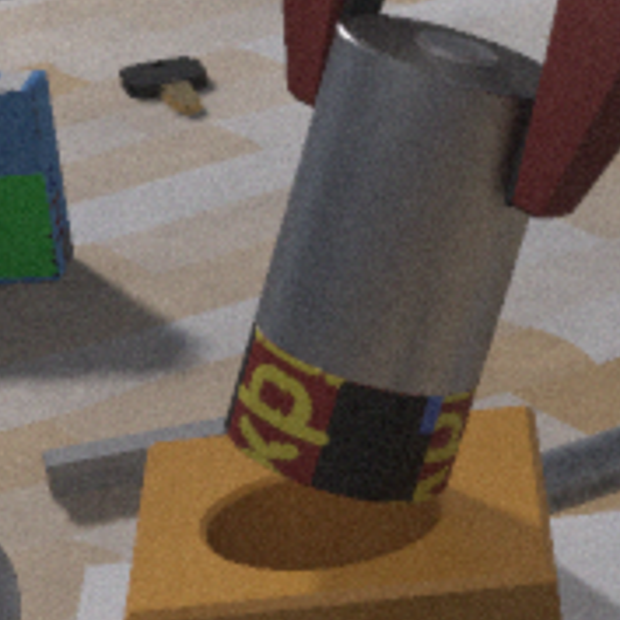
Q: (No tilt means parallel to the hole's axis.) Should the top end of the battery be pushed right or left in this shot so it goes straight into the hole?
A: Left.
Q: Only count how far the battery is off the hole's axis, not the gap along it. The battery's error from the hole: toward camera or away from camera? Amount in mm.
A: Away from camera, 2 mm.
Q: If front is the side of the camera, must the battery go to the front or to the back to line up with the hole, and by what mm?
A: To the front, 2 mm.
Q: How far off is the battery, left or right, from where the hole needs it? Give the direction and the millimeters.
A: 3 mm right
